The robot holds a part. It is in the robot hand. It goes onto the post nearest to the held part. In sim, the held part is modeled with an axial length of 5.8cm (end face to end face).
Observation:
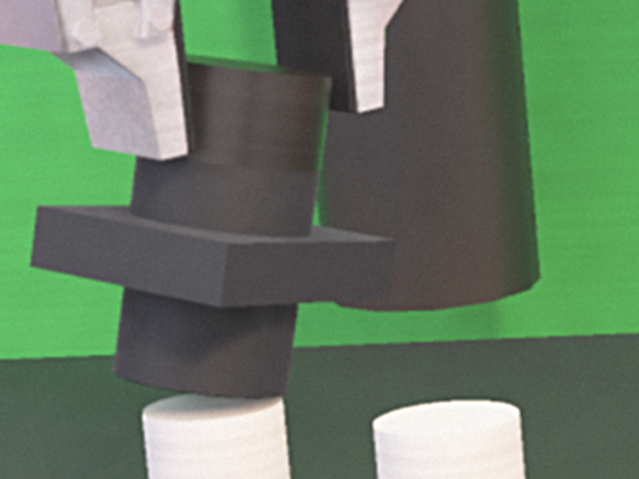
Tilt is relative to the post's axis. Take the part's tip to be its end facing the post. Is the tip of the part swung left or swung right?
It's swung left.
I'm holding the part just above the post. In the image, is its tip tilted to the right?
No
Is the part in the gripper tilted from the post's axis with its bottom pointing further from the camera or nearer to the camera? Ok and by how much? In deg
3 degrees nearer
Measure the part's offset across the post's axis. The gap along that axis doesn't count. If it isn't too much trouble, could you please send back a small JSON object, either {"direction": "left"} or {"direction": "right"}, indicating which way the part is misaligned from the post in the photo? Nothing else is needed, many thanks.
{"direction": "left"}
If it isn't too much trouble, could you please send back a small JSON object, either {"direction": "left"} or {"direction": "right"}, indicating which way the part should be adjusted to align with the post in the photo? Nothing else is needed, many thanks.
{"direction": "right"}
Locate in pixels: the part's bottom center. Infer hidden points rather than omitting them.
[200, 382]
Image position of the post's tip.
[212, 405]
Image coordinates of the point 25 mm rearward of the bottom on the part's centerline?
[217, 245]
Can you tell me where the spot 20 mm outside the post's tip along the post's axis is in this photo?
[201, 296]
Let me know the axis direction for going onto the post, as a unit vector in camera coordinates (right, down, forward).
[0.08, 0.98, 0.17]
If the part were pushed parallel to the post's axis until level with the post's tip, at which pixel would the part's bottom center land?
[202, 402]
